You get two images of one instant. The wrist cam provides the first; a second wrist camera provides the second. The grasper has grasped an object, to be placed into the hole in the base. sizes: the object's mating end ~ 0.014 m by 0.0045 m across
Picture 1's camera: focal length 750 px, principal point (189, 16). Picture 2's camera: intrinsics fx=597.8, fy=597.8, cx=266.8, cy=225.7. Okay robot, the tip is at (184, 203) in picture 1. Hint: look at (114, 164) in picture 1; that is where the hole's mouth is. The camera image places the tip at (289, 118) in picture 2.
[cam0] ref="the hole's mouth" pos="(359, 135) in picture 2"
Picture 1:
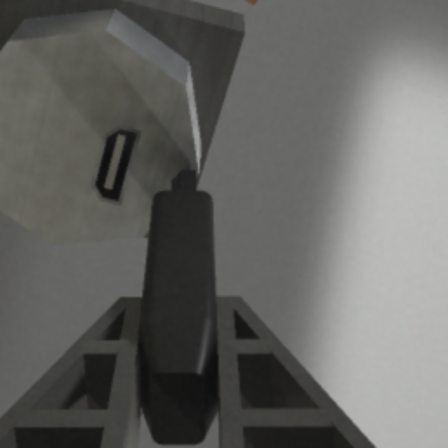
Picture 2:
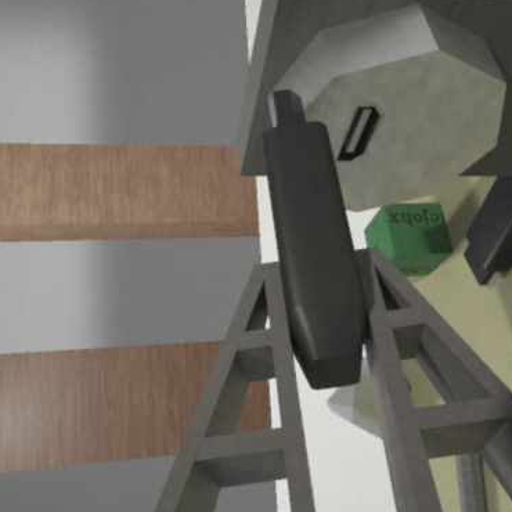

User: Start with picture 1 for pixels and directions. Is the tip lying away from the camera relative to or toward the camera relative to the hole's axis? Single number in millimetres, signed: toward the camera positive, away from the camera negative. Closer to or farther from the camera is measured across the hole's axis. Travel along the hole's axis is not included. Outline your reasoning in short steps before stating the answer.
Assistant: Picture 1: tip at (184, 203), hole at (114, 164)
Picture 2: tip at (289, 118), hole at (359, 135)
Let g be the gap along the axis, d the offset away from picture 1's camera, and s the offset to the right in picture 1
s ≈ 13.6 mm
In picture 1 it looks 3.7 mm out along the axis: 0.52 g + 0.85 d - 0.08 s = 3.7
In picture 2 it looks -6.3 mm out along the axis: 0.77 g - 0.59 d - 0.24 s = -6.3
Solving: g = 0.3 mm, d = 5.5 mm
Answer: -5.5
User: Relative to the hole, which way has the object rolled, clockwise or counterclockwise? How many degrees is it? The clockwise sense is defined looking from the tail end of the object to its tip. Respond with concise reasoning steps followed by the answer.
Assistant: Across its tip, its midline runs from (171, 203) to (196, 203)
Matched to the hole, that would run from (172, 200) to (196, 206)
So it's rolled about 16° counterclockwise
Answer: Counterclockwise, 16°
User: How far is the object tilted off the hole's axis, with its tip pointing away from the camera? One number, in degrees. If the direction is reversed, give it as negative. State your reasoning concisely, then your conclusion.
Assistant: If it were straight, the object would be seen about 33° from end-on
It's seen about 33° from end-on
Its tail end leans 33 - 33 = 0°
Answer: 0
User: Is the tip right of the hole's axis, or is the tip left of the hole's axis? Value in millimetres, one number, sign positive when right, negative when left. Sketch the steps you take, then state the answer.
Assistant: Tip at (184, 203), hole at (114, 164)
Gap along the axis ≈ 0.2 mm
Pushed straight in, it lands at (184, 202)
Its miss has a component of 75.4 px right
Scale that way ≈ 5.56 px/mm
Offset = 75.4 / 5.56 = 13.6 mm
Answer: 13.6
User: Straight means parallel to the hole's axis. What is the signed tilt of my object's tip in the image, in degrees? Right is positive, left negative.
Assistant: -2°
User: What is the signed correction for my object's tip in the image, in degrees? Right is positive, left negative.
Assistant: 2°
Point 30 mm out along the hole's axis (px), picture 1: (85, 273)
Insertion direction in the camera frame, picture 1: [0.04, -0.32, 0.95]
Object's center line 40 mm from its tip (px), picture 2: (328, 336)
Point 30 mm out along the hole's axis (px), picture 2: (402, 279)
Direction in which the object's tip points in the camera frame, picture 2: [-0.11, -0.83, 0.55]
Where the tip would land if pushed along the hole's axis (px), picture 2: (289, 117)
